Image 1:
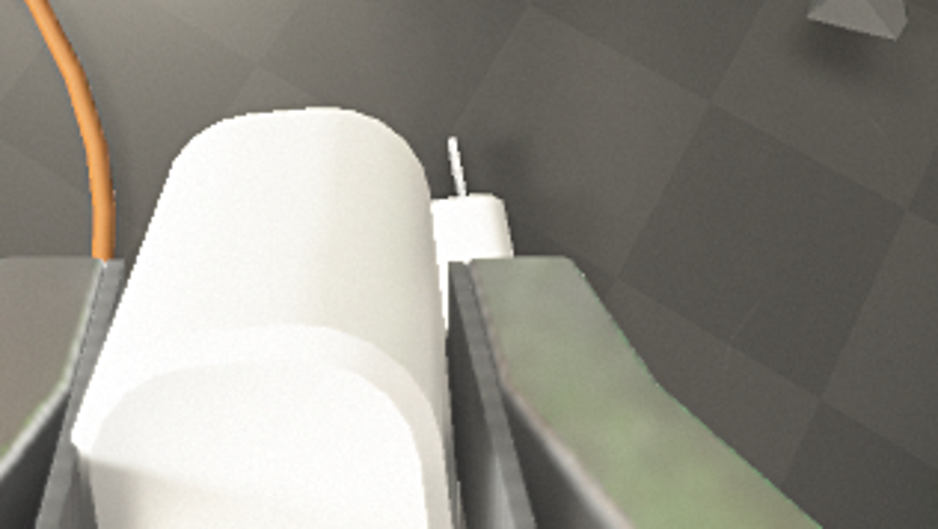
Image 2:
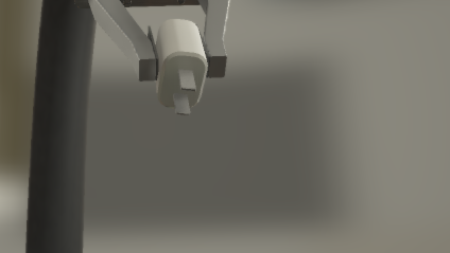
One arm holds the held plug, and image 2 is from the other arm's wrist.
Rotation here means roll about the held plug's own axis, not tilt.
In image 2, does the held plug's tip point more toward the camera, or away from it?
Toward
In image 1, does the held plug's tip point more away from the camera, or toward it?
Away
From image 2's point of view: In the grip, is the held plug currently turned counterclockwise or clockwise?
Clockwise
